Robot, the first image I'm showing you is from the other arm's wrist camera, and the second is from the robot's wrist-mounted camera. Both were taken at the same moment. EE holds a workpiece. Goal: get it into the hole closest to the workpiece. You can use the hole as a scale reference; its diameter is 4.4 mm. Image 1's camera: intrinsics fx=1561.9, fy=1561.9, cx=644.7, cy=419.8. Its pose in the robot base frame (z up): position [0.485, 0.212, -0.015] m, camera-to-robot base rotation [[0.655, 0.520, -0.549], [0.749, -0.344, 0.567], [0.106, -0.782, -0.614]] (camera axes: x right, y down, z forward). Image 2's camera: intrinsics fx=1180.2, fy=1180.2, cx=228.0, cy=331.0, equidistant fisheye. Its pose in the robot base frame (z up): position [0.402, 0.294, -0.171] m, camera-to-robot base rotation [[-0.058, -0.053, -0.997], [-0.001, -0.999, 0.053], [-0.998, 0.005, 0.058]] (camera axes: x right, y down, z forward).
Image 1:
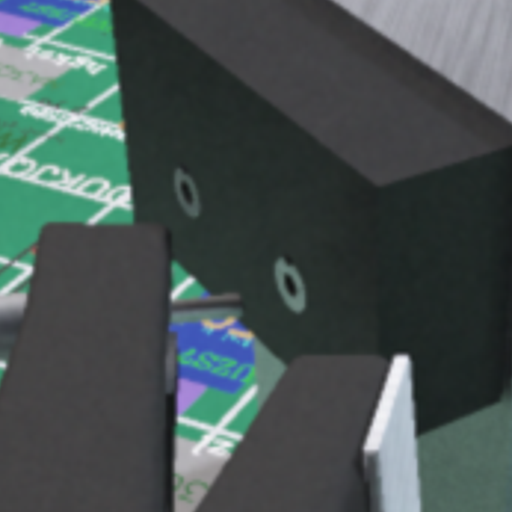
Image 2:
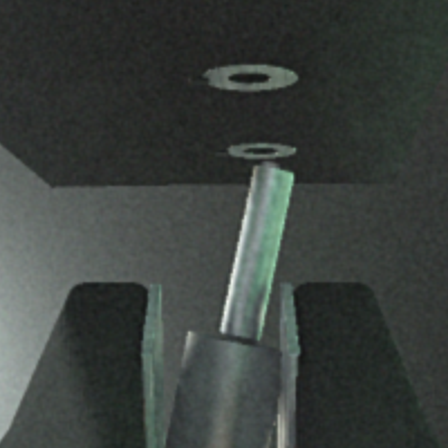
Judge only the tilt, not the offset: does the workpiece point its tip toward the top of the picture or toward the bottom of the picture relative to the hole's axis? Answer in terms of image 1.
Down
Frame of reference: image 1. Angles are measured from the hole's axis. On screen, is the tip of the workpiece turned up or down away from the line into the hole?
down
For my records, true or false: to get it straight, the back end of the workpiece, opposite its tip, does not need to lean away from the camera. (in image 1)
False
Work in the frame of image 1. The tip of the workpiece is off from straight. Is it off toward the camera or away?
away
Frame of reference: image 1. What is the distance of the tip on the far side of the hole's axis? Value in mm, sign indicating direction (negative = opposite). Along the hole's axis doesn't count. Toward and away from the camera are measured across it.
+3
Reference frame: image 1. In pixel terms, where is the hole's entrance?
[290, 285]
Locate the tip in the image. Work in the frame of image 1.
[240, 305]
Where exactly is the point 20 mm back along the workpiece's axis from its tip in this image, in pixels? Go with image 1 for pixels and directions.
[125, 316]
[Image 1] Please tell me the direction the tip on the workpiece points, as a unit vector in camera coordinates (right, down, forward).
[0.75, -0.13, 0.64]
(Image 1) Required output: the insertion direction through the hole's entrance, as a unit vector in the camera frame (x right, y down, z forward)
[0.75, -0.34, 0.57]
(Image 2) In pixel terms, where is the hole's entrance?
[249, 77]
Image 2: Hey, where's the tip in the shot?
[275, 164]
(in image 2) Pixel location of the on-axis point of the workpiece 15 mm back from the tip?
[244, 312]
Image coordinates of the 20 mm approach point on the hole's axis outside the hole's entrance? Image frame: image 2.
[250, 278]
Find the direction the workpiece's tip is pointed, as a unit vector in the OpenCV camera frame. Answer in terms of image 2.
[0.20, -0.98, -0.03]
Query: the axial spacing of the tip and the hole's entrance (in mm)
8 mm
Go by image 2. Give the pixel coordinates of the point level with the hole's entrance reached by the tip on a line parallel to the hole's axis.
[274, 83]
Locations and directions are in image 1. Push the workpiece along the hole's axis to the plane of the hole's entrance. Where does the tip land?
[284, 290]
